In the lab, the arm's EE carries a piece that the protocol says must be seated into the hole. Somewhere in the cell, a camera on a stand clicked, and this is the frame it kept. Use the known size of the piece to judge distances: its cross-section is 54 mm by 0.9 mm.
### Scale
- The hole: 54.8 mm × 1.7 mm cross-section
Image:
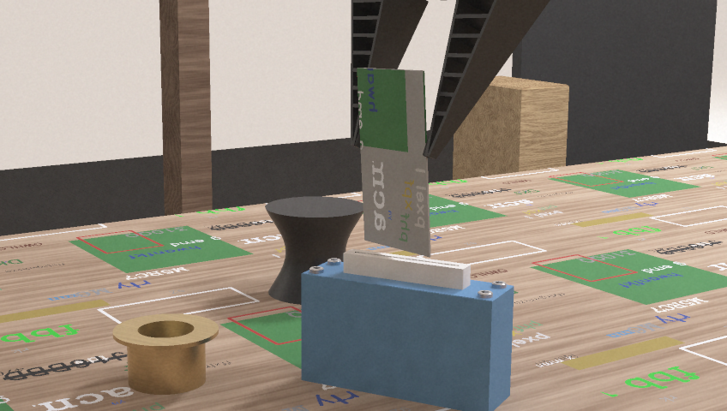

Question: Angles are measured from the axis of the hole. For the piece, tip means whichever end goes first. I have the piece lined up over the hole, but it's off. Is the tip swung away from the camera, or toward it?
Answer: Toward the camera.
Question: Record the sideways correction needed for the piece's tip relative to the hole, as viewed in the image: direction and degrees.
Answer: Left, 3.2°
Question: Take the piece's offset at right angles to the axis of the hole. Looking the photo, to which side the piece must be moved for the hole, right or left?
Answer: Right
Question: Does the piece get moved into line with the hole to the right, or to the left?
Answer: right
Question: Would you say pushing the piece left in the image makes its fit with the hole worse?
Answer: Yes
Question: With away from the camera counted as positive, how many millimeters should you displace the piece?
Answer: -3.4 mm
